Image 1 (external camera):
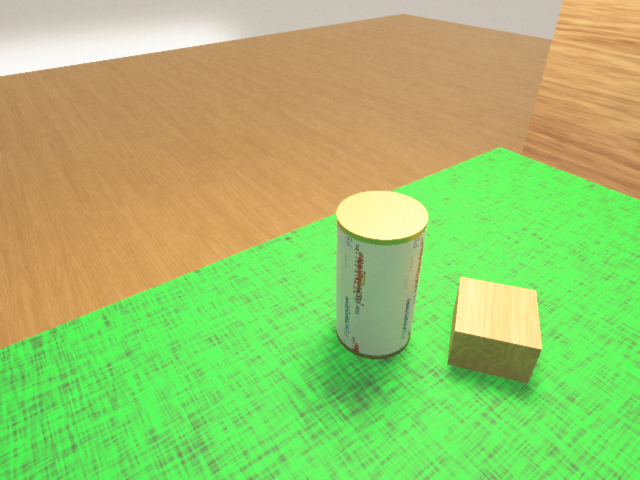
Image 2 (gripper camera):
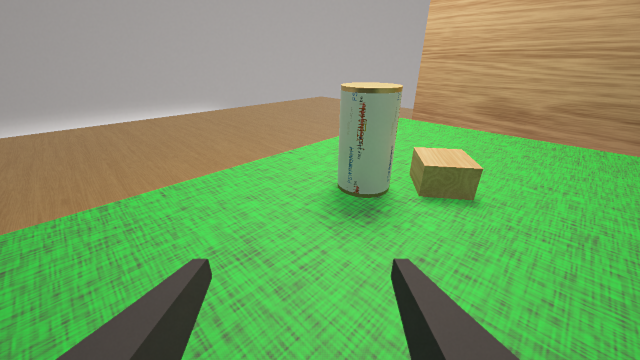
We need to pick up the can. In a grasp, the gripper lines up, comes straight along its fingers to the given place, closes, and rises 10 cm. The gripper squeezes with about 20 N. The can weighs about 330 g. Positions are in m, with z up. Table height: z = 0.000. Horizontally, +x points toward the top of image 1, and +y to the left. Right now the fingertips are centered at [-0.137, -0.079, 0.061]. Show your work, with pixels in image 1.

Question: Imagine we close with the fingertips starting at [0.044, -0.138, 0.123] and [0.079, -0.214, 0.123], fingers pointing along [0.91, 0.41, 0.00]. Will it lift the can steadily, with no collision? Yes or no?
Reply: Open fingertips: [328, 220] and [425, 194]
Their height above the table: 0.123 m
Way in: clear.
The fingers overlap it by 0.040 m from their tips.
Width at the pads: 0.065 m
Once gripped, the pads press on it head-on.
Weight: about 330 g
Center of mass: [377, 277]
The pads can hold that.
Answer: Yes
